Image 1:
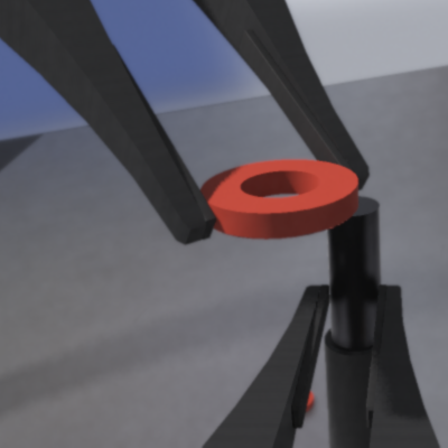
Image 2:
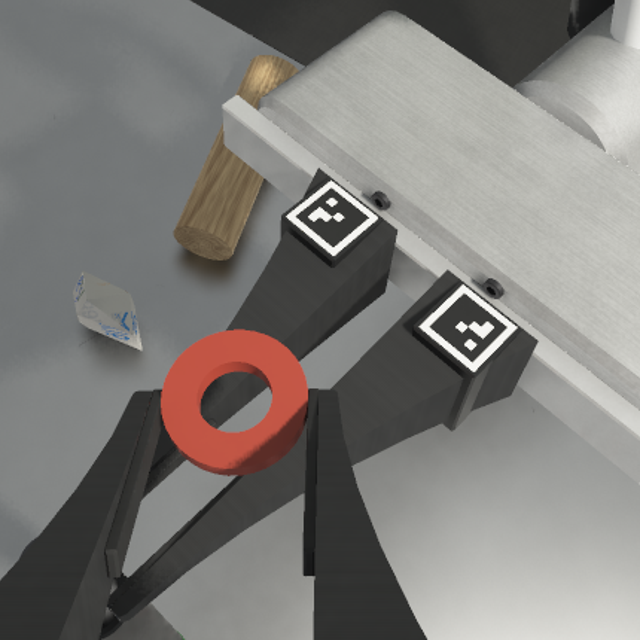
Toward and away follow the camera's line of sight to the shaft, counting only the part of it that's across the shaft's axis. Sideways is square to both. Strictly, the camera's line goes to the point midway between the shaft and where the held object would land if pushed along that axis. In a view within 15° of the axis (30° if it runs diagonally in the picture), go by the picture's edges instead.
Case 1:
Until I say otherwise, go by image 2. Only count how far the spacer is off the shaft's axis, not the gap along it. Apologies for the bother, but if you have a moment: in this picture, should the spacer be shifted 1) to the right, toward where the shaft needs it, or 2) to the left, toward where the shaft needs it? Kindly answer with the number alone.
2

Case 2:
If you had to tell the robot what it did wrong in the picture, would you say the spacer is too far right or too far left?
I'd say it's too far right.

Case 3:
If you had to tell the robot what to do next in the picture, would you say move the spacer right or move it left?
I'd say move it left.

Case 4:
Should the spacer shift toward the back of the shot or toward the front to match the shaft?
Toward the front
